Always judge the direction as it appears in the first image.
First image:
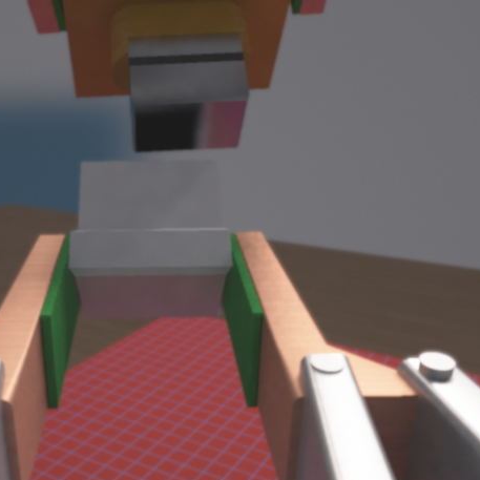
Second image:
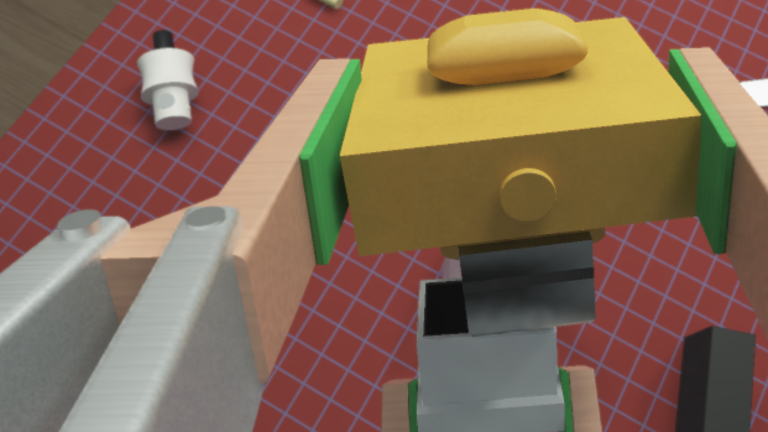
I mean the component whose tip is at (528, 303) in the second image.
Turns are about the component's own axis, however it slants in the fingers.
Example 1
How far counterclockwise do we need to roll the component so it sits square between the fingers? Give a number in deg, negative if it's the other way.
4.7
